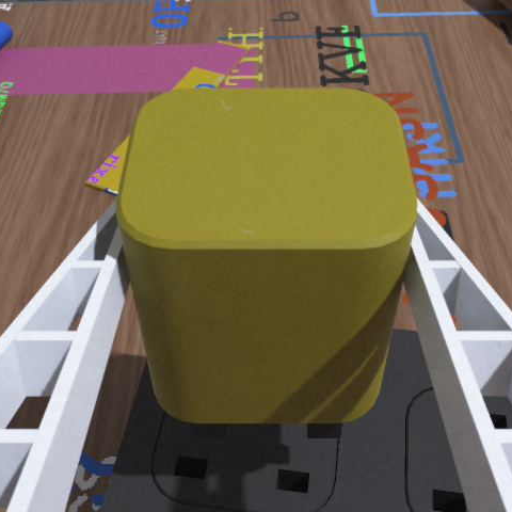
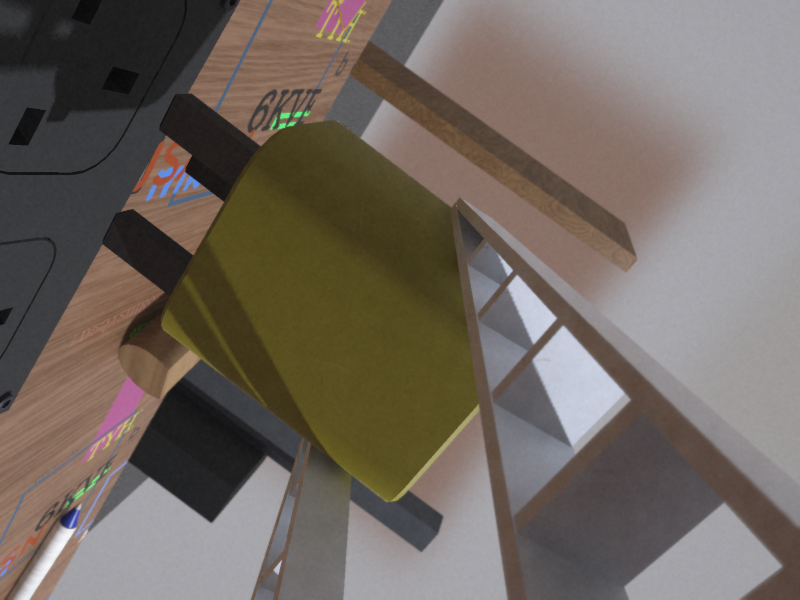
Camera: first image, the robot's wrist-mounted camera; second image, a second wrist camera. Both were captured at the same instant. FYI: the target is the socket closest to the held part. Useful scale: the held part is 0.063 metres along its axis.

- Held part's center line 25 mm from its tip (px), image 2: (293, 252)
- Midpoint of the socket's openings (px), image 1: (248, 432)
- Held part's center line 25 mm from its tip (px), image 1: (266, 313)
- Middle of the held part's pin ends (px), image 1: (266, 386)
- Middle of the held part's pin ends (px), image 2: (176, 163)

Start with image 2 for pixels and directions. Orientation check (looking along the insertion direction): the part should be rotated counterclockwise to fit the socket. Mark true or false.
False

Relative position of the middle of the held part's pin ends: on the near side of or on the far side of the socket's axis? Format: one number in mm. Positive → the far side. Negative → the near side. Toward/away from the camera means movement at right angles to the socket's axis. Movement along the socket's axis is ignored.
2.0

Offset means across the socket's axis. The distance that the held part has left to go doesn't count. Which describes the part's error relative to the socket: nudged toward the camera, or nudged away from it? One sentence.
It's nudged away from the camera.

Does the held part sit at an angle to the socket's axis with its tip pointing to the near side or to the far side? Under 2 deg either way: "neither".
neither
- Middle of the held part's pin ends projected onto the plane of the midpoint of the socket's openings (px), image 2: (87, 98)
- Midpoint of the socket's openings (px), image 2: (95, 74)
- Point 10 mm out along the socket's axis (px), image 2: (143, 109)

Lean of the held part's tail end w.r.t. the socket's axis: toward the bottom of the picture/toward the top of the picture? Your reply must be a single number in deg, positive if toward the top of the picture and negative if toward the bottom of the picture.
-1.4

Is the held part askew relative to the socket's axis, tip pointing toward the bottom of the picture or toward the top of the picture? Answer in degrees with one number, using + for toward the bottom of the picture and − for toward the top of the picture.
-1.4
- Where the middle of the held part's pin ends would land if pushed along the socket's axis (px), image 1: (268, 431)
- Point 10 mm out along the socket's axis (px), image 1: (246, 410)

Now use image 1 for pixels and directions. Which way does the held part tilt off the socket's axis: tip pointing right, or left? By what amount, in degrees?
1.4 deg left

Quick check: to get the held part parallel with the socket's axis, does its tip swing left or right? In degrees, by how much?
1.4 deg right
